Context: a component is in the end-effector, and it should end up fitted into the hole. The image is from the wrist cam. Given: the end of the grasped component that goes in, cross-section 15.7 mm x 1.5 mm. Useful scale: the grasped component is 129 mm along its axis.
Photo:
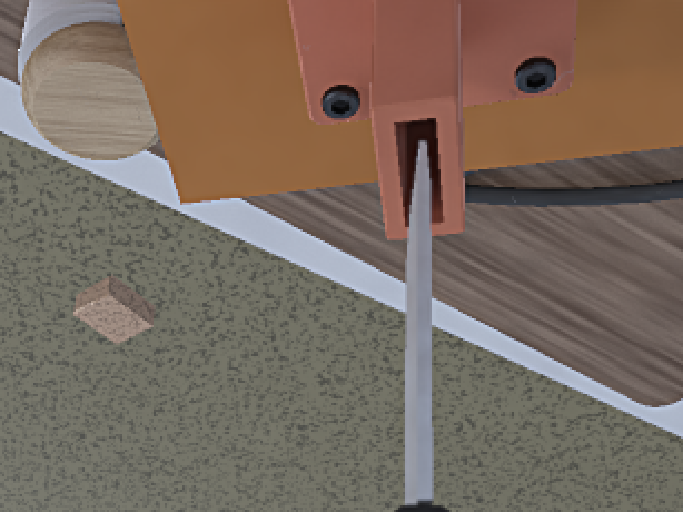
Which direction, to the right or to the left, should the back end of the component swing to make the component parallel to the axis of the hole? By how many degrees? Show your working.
Tip at [417, 179]
30 mm back along its center line: [417, 386]
If it were straight, that would be at [416, 377]
The difference has a component of 0.9 px to the right
At about 9.1 px/mm, that's 0.9 / 9.1 = 0.1 mm
Its back end leans asin(0.1 / 30) = 0° that way
Answer: 0 degrees

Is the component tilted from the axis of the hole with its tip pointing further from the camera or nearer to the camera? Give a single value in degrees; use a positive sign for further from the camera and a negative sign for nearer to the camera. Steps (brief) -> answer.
Tip at [417, 179]
30 mm back along its center line: [417, 386]
If it were straight, that would be at [416, 377]
The difference has a component of 9.1 px further from the camera
At about 5.09 px/mm, that's 9.1 / 5.09 = 1.8 mm
Its back end leans asin(1.8 / 30) = 3° that way, so its tip points nearer to the camera
Answer: -3

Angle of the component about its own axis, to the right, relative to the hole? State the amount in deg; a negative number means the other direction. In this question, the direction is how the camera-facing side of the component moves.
9

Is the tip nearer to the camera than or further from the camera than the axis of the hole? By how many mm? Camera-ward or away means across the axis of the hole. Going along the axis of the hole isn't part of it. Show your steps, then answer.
Tip at [417, 179], hole at [419, 175]
Gap along the axis ≈ 6.8 mm
Pushed straight in, it lands at [417, 138]
Its miss has a component of 36.3 px nearer to the camera
Scale that way ≈ 5.66 px/mm
Offset = 36.3 / 5.66 = 6.4 mm
Answer: Nearer, 6.4 mm
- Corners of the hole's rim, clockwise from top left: [394, 122], [436, 117], [443, 222], [405, 226]
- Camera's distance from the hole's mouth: 18.0 cm
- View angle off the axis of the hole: 46 degrees
